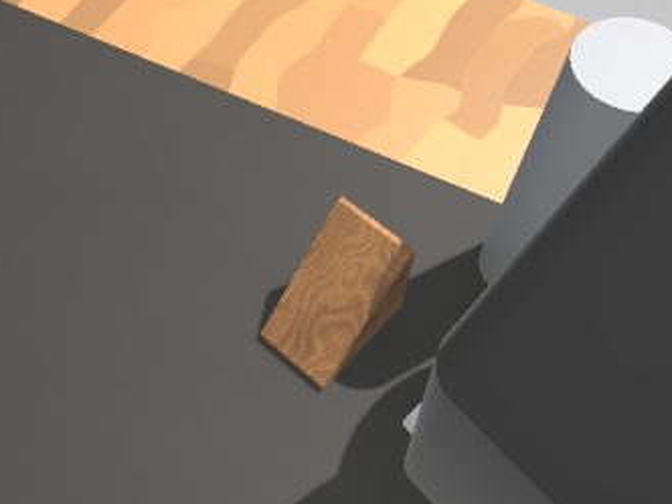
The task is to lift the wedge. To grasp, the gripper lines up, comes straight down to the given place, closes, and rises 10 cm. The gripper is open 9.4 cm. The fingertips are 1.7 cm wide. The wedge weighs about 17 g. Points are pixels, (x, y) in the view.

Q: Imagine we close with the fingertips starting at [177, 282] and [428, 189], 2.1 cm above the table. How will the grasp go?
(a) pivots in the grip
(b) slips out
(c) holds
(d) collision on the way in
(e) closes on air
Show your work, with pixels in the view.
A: Way in: clear.
The fingers overlap it by 1.7 cm from their tips.
They meet a corner or a slope.
That's too steep for friction to hold.
Answer: b
